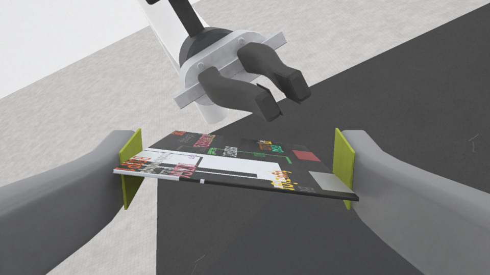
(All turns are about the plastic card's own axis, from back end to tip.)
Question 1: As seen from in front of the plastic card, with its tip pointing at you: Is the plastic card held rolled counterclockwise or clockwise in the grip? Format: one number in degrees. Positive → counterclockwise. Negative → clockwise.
7
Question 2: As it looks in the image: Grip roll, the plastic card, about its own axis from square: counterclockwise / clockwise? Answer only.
Clockwise
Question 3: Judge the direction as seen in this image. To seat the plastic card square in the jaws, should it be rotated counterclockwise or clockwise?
Counterclockwise
